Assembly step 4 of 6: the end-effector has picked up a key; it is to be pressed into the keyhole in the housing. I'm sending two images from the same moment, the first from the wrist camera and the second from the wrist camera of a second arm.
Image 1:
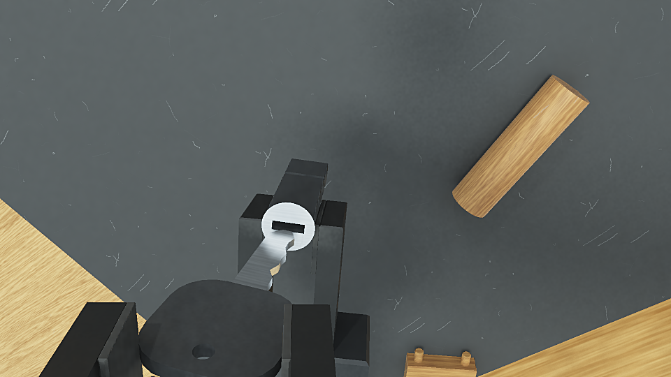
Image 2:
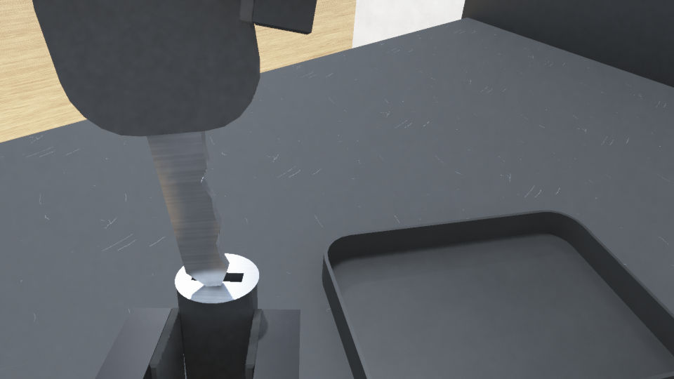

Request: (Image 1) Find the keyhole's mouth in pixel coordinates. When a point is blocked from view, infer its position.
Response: (288, 227)

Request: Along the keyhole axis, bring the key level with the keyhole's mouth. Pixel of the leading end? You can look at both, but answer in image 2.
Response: (215, 283)

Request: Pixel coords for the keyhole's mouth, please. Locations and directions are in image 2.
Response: (217, 276)

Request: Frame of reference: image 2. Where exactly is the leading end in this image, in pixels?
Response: (215, 282)

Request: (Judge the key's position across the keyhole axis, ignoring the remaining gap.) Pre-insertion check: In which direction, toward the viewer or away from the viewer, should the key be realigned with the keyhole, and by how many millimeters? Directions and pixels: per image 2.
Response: Away from the viewer, 1.8 mm

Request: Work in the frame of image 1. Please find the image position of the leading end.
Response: (287, 234)

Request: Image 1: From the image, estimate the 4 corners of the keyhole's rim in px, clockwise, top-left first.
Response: (272, 220), (304, 224), (304, 233), (271, 229)

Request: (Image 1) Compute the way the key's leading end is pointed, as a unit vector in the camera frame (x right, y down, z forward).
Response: [0.22, -0.38, 0.90]

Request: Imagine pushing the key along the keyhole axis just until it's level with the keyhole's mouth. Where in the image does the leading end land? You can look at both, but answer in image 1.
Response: (287, 233)

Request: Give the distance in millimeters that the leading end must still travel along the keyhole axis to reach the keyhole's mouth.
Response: 0.3 mm

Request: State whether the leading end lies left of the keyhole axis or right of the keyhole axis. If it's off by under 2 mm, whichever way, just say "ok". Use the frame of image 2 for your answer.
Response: ok

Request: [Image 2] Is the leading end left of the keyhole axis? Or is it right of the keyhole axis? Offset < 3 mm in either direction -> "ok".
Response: ok

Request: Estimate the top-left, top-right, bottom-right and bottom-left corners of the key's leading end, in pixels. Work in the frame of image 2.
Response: (209, 278), (223, 277), (220, 285), (206, 286)

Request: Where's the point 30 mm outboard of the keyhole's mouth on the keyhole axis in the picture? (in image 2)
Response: (206, 109)

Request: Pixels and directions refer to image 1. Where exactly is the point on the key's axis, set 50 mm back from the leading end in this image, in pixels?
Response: (200, 362)
